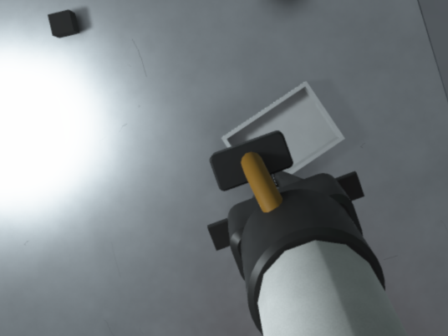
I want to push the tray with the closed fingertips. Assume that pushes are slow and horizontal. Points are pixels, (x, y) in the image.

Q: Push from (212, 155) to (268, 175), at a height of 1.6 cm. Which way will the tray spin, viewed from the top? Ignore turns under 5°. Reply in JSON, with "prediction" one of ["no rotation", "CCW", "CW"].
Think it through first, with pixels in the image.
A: In the image, it goes mostly right.
The center of mass is at (282, 137).
The push's line passes below the center of mass.
Pushing right, below the center of mass, turns it counterclockwise.
Answer: {"prediction": "CCW"}
